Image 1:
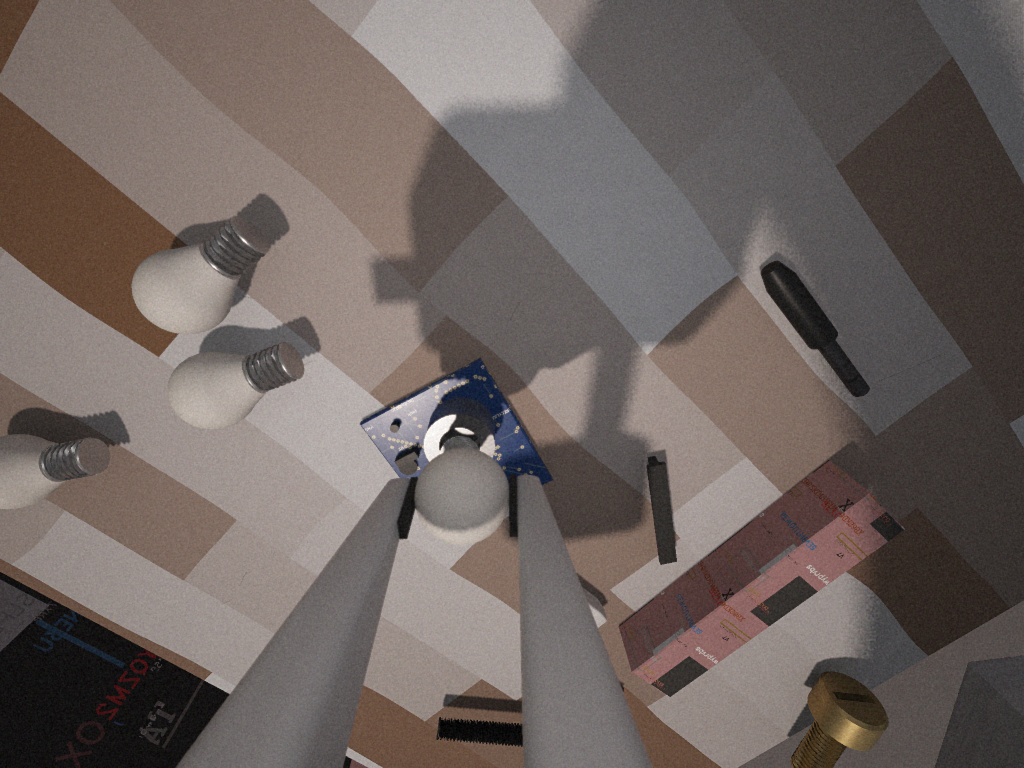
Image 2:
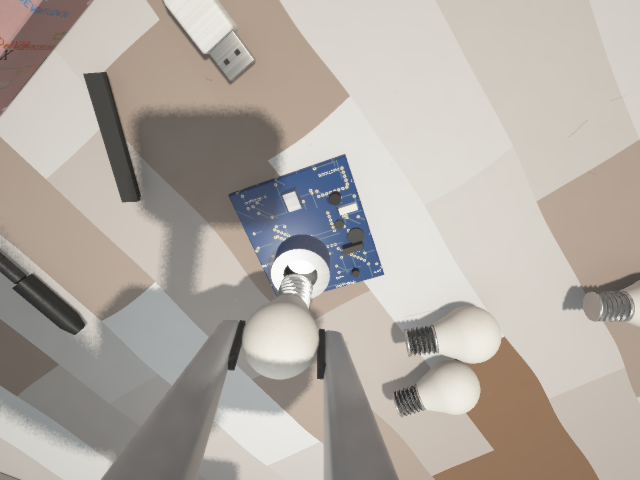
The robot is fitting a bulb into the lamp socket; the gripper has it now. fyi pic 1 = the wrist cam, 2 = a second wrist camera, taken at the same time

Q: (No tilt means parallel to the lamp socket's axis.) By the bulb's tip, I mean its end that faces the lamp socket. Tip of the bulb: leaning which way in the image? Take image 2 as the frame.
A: Right

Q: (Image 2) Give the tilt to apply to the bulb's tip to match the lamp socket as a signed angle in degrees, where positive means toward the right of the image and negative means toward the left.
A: -5°

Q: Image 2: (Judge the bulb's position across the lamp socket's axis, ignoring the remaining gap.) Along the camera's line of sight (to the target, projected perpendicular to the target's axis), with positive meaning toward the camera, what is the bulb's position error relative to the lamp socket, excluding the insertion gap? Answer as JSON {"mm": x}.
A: {"mm": -1.1}

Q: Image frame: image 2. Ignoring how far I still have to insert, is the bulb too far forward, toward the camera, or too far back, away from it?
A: It's too far back.

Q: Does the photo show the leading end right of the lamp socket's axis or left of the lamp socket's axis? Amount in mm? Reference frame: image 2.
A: 0.6 mm left

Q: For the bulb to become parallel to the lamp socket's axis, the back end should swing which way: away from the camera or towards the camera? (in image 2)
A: Towards

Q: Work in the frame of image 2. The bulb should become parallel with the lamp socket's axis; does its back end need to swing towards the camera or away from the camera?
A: Towards
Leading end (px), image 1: (459, 454)
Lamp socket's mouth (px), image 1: (459, 446)
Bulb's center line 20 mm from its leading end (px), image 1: (461, 479)
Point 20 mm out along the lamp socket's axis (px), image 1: (455, 477)
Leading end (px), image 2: (297, 286)
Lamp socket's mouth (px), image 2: (300, 275)
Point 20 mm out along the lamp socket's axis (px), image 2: (296, 301)
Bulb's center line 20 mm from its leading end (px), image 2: (287, 319)
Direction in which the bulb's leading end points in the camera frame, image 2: [0.14, -0.54, 0.83]
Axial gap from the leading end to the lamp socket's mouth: 7.2 mm
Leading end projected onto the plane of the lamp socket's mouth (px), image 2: (298, 277)
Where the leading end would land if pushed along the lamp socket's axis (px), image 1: (461, 443)

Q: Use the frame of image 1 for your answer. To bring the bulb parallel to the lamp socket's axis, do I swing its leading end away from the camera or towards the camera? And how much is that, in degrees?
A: 8 deg towards

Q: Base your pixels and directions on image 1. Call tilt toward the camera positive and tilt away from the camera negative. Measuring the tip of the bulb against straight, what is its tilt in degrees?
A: -8°
